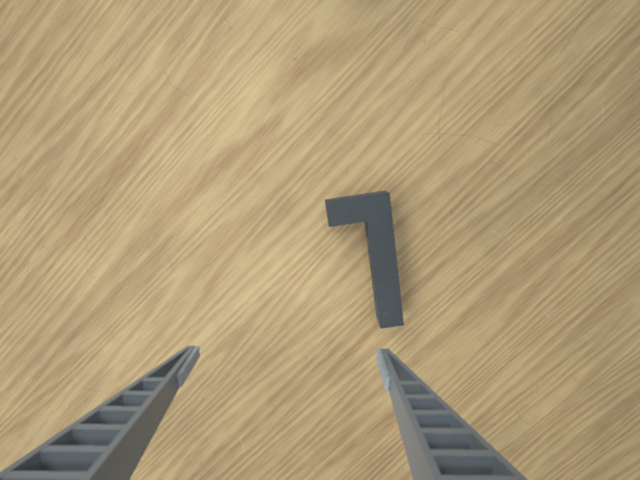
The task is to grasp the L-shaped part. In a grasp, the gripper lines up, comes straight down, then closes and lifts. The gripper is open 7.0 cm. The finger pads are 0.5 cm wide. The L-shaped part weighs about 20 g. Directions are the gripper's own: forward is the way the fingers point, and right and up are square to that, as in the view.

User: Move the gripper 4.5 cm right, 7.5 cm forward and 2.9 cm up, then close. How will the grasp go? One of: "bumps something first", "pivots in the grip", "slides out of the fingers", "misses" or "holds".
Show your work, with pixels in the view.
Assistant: Open fingertips: [315, 241] and [434, 244]
Their height above the table: 1.0 cm
Way in: clear.
The fingers overlap it by 0.5 cm from their tips.
Width at the pads: 1.5 cm
Once gripped, the pads press on it about 10° from head-on.
Weight: about 20 g
Center of mass: [374, 249], 0.5 cm horizontally from the middle of where it's gripped
The pads can hold that.
Answer: holds

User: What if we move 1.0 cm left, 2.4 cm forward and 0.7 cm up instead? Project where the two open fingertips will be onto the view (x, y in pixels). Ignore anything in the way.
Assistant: [193, 310] and [345, 313]

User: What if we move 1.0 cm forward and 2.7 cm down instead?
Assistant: [210, 394] and [369, 396]
